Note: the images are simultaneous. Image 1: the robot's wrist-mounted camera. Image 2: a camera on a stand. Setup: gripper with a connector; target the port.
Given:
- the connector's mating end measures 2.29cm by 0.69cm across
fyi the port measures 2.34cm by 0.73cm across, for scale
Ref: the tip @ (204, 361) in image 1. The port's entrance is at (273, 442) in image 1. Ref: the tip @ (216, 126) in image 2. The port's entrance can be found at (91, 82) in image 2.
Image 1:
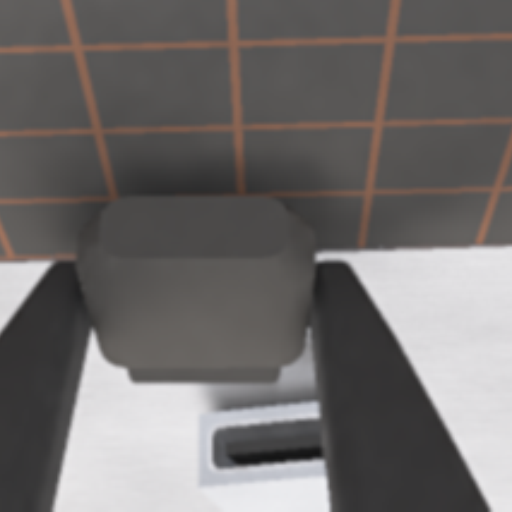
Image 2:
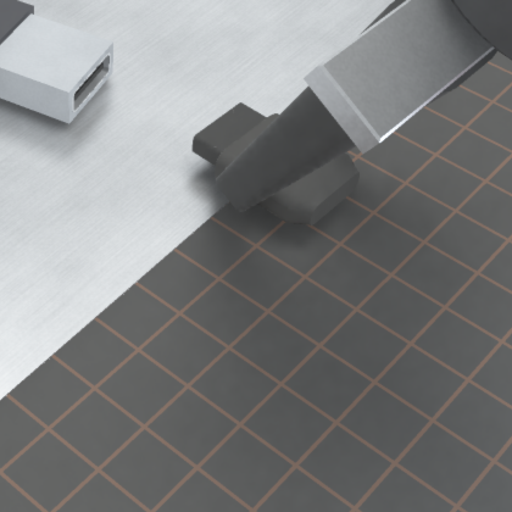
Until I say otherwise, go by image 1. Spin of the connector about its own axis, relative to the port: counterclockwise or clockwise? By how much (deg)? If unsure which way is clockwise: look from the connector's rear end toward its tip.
clockwise, 0.6 degrees
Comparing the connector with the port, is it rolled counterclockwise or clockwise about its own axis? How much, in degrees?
clockwise, 0.6 degrees
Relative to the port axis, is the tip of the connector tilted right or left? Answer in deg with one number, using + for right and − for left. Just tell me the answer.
-15.2
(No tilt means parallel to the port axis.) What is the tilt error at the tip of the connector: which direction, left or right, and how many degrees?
Left, 15.2°
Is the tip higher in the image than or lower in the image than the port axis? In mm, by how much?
lower, 0.2 mm
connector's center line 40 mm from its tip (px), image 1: (195, 240)
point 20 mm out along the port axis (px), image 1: (244, 408)
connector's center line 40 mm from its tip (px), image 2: (324, 192)
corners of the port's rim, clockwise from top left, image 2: (109, 52), (109, 71), (73, 112), (73, 94)
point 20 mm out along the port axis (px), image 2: (147, 102)
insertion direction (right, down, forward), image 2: [-0.86, -0.38, 0.34]
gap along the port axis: 43.4 mm
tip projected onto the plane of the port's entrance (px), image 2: (91, 81)
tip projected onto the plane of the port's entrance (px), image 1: (273, 444)
